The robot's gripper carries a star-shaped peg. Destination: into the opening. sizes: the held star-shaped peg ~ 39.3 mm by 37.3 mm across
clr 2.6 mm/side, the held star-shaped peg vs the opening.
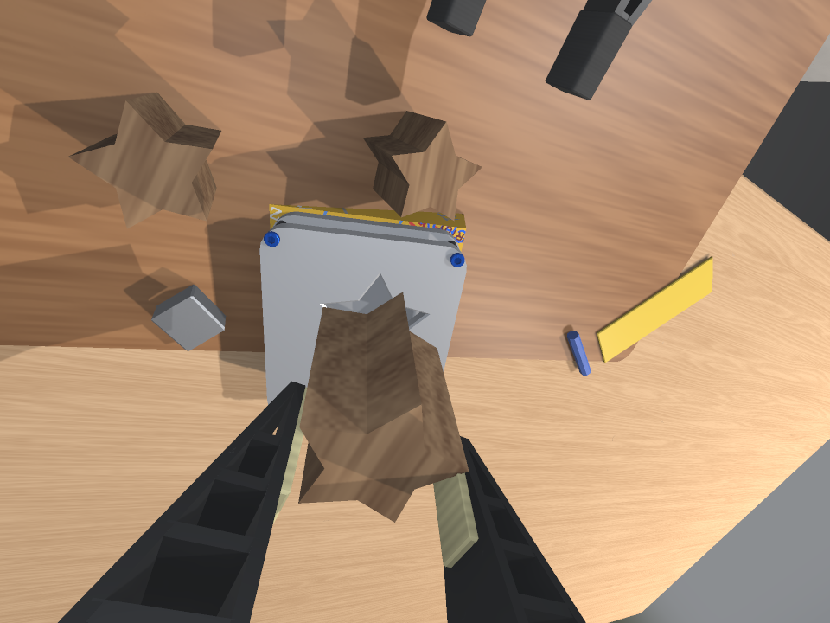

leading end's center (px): (374,343)
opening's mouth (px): (374,324)
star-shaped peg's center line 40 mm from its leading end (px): (377,444)
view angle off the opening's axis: 31°

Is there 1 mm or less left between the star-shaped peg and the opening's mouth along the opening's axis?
no
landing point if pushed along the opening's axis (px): (377,269)
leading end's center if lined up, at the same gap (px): (370,411)

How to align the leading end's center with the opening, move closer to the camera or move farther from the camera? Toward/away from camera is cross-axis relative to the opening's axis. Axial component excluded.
farther

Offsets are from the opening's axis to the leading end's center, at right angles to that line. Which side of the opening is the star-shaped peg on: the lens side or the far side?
the lens side

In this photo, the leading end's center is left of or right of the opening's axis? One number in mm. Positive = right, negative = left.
+0.5

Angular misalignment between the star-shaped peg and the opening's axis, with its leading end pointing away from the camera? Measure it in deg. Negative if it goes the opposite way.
-1

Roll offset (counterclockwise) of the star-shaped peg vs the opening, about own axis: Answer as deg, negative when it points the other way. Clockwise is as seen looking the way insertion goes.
-19

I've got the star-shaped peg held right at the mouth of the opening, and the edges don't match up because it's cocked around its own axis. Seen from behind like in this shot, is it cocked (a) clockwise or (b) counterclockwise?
a

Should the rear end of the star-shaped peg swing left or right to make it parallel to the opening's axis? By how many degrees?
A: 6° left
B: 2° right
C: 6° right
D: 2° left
D
